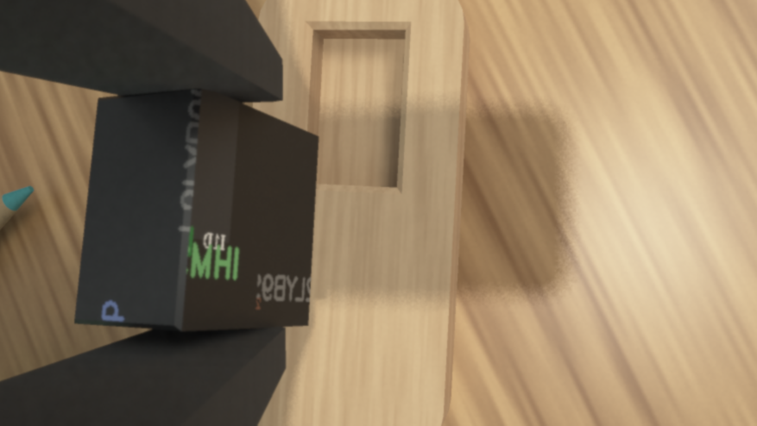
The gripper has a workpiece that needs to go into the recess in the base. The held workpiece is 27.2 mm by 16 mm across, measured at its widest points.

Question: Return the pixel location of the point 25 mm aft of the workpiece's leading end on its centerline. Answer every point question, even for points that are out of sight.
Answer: [143, 207]
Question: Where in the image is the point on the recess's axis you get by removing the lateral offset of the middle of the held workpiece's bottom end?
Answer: [308, 79]
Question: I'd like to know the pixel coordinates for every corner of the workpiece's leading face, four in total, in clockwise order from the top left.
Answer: [235, 146], [317, 141], [307, 321], [222, 316]
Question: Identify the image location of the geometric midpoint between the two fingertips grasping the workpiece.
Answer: [226, 214]
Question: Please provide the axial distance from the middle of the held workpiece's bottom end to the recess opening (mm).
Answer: 25 mm
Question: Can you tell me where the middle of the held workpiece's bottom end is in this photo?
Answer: [269, 229]
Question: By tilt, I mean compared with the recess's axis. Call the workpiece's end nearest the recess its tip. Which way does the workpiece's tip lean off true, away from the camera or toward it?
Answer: Toward
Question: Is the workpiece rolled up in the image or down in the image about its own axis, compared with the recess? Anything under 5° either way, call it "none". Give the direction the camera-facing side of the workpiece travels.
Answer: none
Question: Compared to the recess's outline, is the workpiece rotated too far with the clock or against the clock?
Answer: against
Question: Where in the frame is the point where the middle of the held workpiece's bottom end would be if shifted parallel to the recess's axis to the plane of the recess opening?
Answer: [320, 227]
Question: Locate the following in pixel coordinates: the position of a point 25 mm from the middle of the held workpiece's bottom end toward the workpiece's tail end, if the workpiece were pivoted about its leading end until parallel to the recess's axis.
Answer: [185, 233]
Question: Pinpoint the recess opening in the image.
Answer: [352, 106]
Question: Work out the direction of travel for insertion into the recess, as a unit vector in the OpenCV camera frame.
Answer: [0.19, 0.03, 0.98]
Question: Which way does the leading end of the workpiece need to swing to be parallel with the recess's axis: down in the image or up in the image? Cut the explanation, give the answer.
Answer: Up
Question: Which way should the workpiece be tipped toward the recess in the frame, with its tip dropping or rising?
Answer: rising
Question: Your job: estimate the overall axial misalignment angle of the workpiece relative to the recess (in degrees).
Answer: 15°
